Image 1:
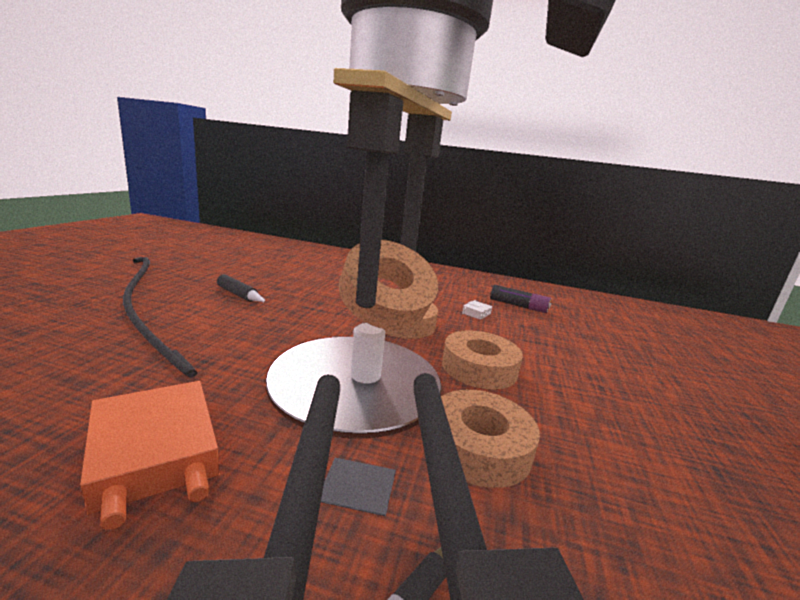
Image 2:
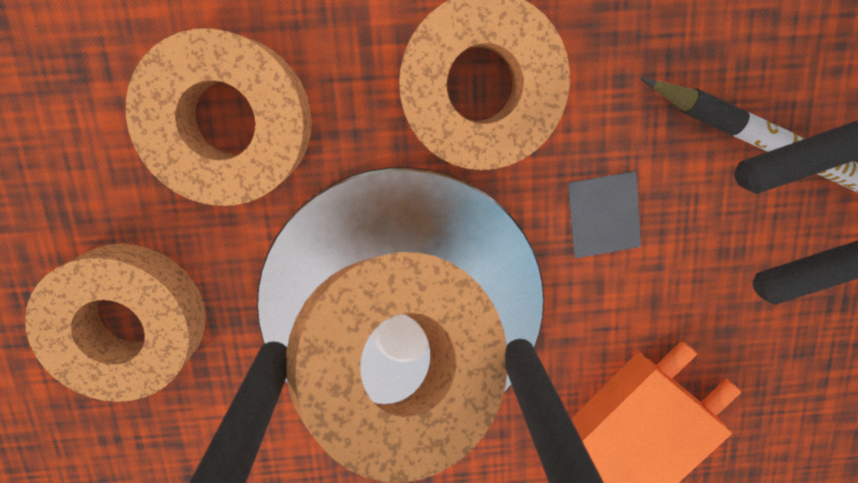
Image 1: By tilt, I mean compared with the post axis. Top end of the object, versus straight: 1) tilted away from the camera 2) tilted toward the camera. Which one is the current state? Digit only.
2
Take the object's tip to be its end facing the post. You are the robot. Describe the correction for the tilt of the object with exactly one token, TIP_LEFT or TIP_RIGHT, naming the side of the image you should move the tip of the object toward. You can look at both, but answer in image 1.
TIP_RIGHT
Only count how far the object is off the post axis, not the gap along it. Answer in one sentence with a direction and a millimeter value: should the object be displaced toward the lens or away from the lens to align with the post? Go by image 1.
It should be displaced 2.7 mm toward the lens.
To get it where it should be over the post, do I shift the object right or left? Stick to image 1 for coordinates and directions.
left
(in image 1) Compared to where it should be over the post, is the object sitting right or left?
right
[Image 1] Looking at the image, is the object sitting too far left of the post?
No
